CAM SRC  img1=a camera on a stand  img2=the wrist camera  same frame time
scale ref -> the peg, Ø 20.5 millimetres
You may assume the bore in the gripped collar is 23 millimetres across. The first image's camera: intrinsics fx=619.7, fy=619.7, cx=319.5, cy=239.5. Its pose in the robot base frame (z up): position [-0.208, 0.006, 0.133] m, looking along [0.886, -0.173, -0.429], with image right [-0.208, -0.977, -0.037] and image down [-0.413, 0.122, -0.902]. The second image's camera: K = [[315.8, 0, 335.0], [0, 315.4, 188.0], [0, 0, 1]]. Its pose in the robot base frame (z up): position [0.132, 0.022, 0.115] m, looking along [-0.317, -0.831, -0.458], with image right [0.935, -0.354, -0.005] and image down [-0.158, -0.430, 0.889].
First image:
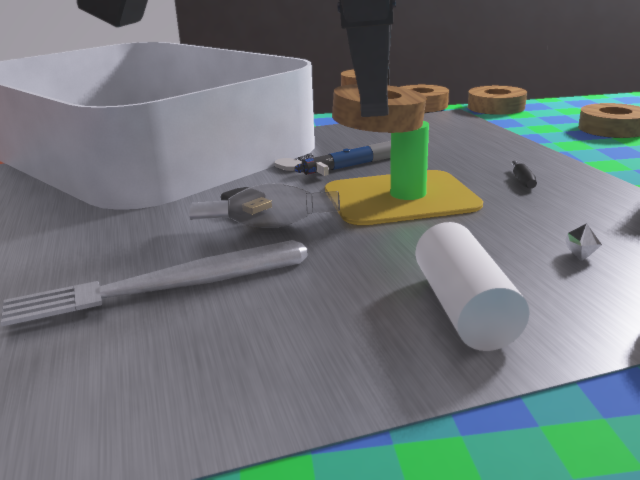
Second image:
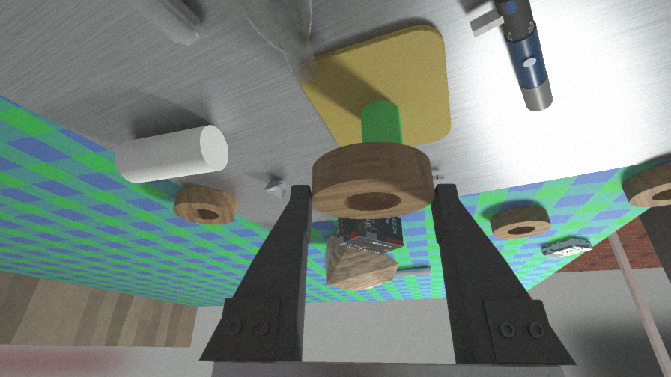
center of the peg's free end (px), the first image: [409, 124]
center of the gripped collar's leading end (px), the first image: [377, 120]
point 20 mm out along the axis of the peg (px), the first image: [410, 87]
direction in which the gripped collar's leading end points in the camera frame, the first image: [-0.06, 0.90, 0.43]
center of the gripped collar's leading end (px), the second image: [370, 170]
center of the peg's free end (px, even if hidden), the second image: [385, 181]
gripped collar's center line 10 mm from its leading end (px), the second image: [371, 193]
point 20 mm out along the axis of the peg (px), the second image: [388, 220]
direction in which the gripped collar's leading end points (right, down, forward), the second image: [-0.01, -0.93, 0.37]
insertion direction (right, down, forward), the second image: [0.00, -0.89, 0.46]
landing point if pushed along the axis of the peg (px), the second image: [369, 161]
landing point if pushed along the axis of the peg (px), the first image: [377, 128]
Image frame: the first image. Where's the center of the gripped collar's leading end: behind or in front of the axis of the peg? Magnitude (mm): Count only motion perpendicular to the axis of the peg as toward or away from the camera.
8.2 mm in front
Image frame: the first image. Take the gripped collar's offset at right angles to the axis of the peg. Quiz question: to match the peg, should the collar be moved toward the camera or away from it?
Away from it
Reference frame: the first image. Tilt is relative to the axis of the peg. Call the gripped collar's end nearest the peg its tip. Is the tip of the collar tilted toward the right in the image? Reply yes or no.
no
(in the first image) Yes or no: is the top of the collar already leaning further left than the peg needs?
no
